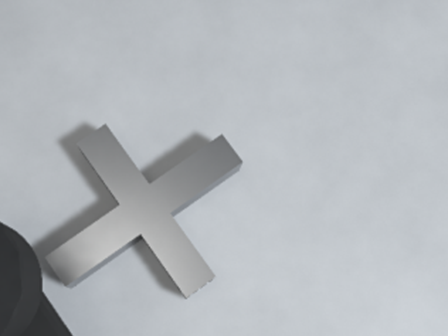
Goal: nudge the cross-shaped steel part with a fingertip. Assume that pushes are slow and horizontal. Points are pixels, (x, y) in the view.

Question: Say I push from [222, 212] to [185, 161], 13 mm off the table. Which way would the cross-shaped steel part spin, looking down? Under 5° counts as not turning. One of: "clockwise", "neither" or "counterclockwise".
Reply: counterclockwise
